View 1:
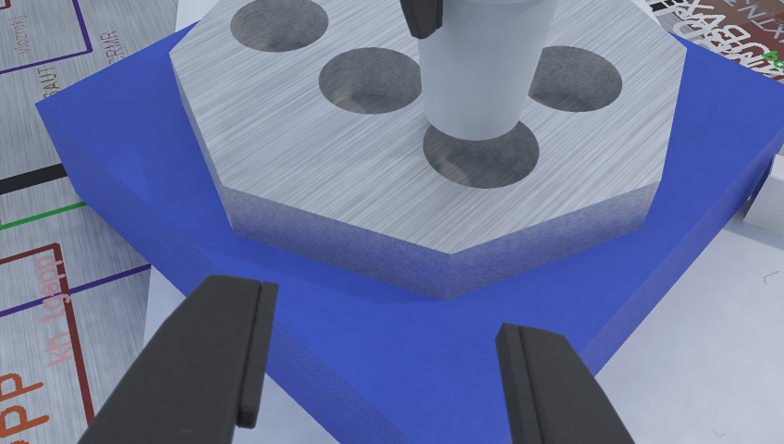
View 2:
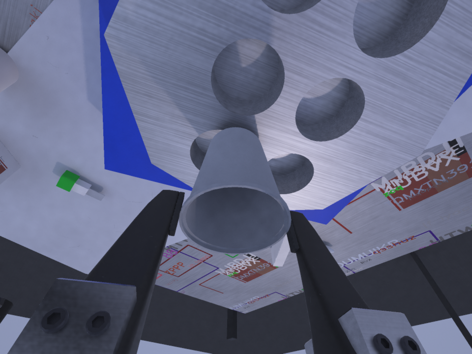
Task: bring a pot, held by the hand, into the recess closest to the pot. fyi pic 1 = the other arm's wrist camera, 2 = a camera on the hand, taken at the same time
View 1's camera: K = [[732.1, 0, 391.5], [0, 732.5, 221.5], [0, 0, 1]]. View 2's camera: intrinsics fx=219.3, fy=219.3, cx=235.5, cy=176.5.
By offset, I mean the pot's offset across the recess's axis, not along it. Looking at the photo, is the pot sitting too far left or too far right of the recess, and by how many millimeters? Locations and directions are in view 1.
Too far left, 5 mm

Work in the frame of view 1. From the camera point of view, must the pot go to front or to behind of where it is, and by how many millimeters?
To front, 13 mm
